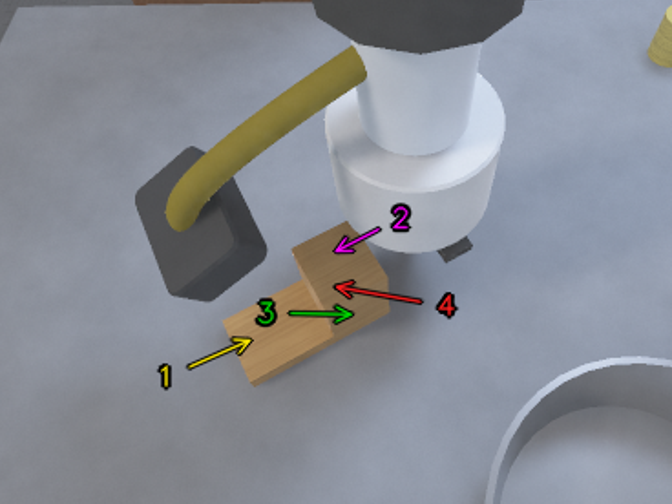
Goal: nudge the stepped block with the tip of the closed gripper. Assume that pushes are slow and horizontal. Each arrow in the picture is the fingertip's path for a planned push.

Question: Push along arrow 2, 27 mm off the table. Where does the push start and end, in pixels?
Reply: From [378, 229] to [336, 251]

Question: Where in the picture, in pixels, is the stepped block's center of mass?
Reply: [327, 293]

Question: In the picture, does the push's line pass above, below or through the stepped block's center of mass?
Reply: Above it

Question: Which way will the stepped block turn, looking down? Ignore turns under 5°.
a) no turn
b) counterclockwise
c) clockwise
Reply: b
